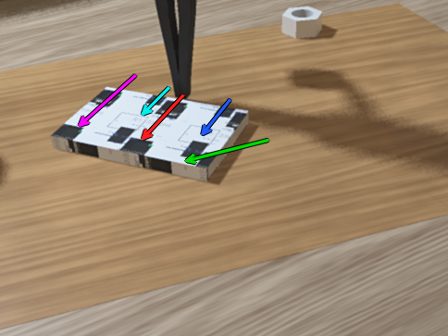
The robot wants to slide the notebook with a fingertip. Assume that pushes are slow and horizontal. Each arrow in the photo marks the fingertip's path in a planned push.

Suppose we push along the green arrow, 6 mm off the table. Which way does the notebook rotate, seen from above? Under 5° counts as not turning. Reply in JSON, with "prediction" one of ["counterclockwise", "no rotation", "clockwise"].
{"prediction": "clockwise"}
